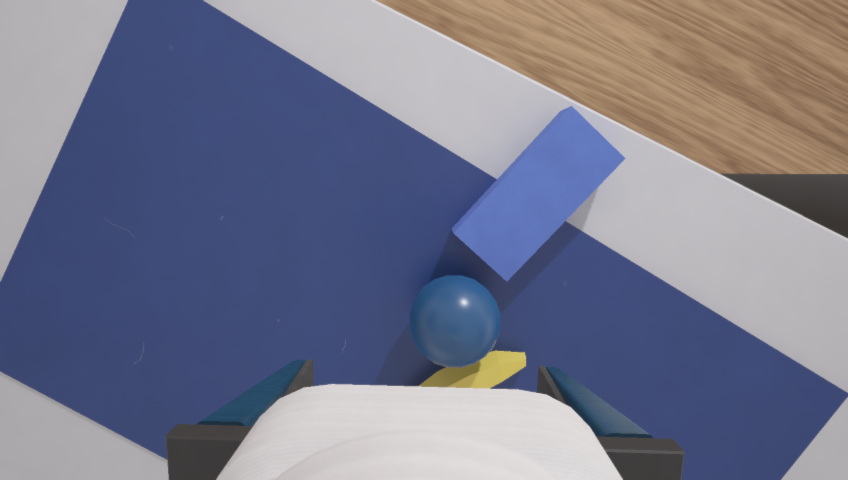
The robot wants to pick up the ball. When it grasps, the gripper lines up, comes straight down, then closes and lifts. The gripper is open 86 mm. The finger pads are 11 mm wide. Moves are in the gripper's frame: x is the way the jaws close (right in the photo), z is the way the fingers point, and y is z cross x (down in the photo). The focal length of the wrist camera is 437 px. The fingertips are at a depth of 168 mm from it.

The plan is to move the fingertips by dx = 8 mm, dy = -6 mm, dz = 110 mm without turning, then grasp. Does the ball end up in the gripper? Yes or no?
No
